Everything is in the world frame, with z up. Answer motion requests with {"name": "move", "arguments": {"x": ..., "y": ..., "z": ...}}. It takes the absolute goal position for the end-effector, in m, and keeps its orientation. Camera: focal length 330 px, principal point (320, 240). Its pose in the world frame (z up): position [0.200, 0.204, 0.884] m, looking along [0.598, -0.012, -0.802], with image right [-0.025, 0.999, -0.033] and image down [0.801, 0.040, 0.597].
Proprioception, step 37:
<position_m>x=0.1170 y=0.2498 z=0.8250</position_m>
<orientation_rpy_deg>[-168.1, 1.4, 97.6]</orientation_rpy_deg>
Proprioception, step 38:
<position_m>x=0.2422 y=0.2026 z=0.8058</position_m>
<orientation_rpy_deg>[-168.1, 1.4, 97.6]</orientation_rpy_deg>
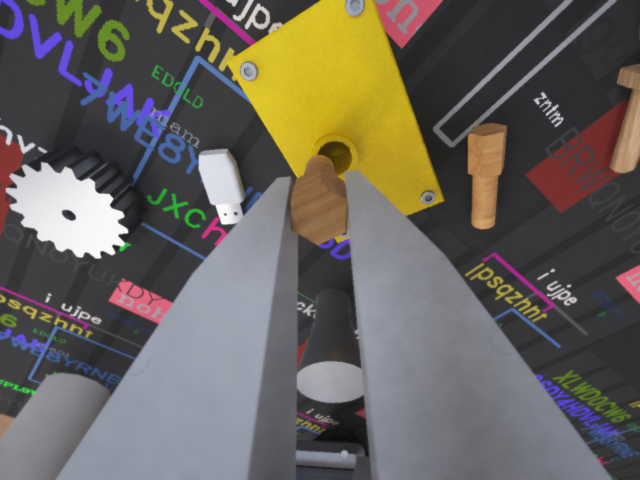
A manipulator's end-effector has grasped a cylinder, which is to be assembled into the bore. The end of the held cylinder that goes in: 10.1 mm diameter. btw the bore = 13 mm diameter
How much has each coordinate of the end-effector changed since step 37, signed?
x=0.1252 y=-0.0472 z=-0.0192
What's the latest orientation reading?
[-168.1, 1.4, 97.6]
